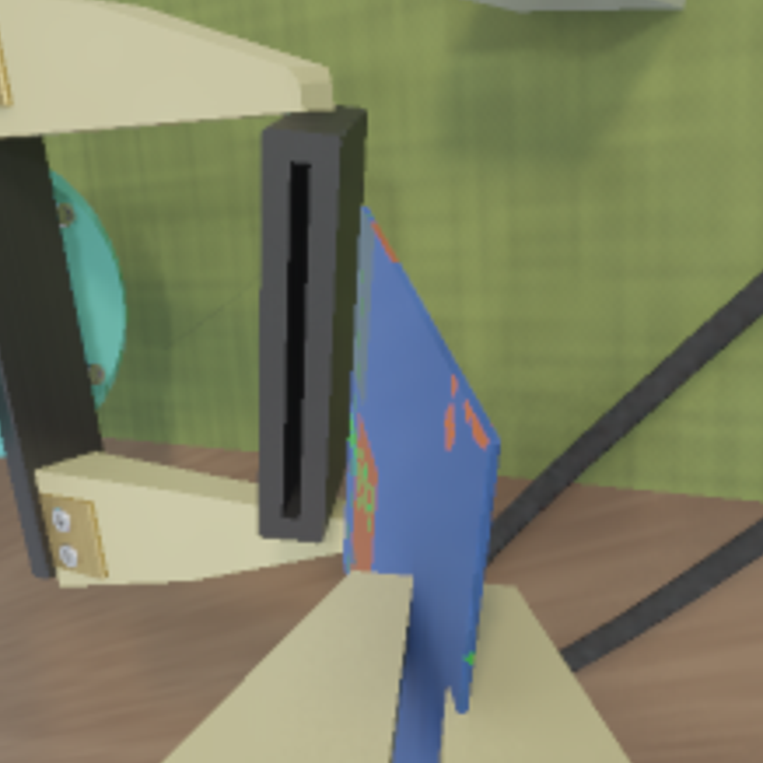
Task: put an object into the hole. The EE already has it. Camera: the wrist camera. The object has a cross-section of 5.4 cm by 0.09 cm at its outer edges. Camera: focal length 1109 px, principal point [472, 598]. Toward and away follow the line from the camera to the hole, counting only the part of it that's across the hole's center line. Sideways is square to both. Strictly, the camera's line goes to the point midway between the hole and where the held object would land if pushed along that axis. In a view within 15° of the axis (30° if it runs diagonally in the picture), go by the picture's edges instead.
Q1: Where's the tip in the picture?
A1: [354, 395]
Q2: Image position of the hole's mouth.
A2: [295, 355]
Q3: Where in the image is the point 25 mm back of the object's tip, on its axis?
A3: [373, 461]
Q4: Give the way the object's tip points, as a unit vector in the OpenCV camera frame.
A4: [-0.19, -0.49, 0.85]
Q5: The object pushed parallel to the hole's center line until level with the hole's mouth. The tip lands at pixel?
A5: [360, 376]
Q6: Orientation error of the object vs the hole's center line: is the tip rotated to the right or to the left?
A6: Left
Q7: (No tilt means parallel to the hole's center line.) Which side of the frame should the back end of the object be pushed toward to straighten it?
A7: Left
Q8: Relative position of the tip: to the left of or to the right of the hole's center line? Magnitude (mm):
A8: 10 mm right
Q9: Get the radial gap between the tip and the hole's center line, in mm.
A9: 10
